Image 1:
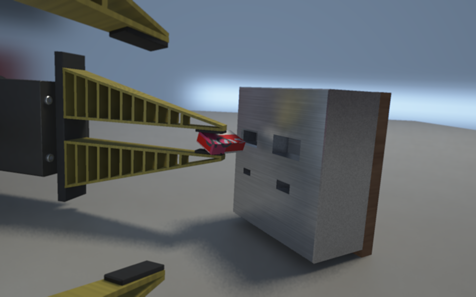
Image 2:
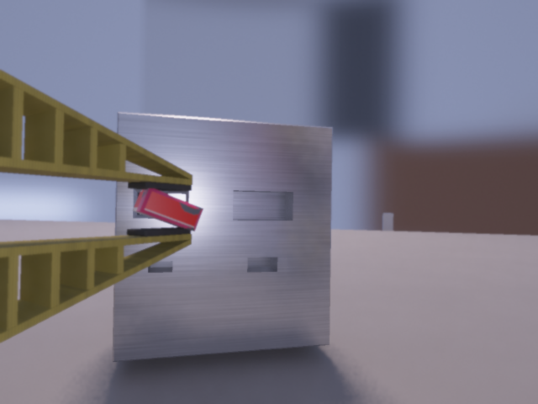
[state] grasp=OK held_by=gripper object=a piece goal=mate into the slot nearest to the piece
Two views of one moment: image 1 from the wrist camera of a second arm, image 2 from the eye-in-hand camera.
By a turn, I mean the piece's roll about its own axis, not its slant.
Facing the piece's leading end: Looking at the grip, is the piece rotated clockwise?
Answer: no

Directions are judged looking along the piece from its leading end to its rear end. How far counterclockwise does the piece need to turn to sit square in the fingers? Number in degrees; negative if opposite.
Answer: -20

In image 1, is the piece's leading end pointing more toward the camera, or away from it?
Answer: away

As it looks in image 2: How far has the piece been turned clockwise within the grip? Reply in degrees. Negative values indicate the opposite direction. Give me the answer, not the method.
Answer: 20
